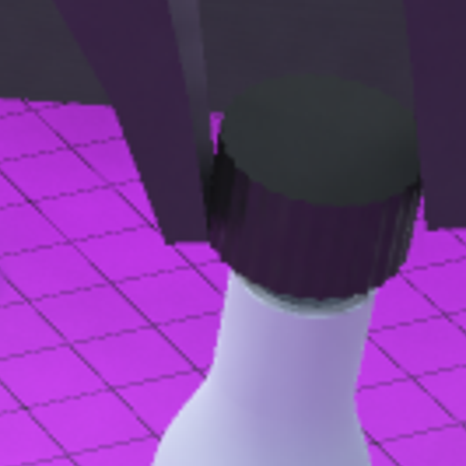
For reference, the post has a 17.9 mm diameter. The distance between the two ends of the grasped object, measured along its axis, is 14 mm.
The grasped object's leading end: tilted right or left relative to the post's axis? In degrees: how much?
0°

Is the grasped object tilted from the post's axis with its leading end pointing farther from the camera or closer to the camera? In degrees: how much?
0°

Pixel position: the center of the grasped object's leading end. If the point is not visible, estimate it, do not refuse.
[306, 232]

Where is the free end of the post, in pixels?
[305, 267]

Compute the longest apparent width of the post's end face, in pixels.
147 px

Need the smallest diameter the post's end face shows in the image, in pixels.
93 px

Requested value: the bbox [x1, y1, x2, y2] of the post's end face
[233, 220, 378, 316]

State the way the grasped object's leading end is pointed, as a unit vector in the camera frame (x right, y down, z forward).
[-0.07, 0.70, 0.71]

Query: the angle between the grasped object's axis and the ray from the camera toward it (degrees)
51°

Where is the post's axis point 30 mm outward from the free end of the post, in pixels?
[345, 71]

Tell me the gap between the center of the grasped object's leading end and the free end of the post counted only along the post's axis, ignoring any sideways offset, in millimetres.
6 mm

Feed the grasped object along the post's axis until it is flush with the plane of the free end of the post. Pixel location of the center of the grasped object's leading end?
[299, 267]

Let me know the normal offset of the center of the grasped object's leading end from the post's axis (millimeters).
1 mm
